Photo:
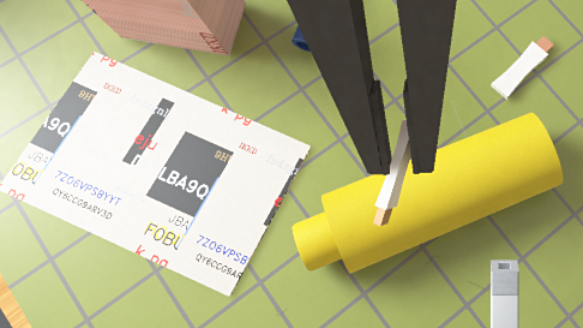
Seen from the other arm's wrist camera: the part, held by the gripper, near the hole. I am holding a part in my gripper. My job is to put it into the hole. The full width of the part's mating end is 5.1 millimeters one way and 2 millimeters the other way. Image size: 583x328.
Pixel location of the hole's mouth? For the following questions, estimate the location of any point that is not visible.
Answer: (504, 265)

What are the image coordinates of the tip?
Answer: (380, 223)

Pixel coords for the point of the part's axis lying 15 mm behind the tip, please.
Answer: (398, 168)

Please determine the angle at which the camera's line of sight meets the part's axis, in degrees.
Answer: 76°

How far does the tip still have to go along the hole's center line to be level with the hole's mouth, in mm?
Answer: 9.6 mm

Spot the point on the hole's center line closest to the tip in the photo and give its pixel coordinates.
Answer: (504, 227)

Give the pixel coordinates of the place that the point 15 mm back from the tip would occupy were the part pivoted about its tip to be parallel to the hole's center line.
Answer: (380, 165)

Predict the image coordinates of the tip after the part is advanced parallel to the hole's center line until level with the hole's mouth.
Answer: (380, 260)

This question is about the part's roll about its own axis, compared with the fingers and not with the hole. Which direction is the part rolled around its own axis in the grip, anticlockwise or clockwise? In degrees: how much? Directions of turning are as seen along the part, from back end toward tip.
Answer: Unclear from this view: somewhere between 33° clockwise and 5° clockwise. A closer look or another angle would help.

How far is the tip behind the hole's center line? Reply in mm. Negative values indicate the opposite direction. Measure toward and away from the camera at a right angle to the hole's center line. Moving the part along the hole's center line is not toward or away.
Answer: +6.5

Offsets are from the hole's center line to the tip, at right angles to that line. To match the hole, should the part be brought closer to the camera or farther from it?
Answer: Closer

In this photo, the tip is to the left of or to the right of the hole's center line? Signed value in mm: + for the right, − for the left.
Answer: -31.3

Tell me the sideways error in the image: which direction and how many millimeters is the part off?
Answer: Left, 31.3 mm

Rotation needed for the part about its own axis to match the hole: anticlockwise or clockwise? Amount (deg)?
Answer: Can't tell exactly from this view: somewhere between 8° anticlockwise and 36° anticlockwise. A closer look or another angle would help.

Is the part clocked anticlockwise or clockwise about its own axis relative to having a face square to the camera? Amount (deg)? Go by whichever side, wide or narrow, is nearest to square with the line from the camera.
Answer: Hard to tell from this view: probably between 42° clockwise and 14° clockwise. A closer look or another angle would help.

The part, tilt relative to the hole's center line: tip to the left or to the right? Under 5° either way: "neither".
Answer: left

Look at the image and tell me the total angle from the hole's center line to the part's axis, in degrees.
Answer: 18°
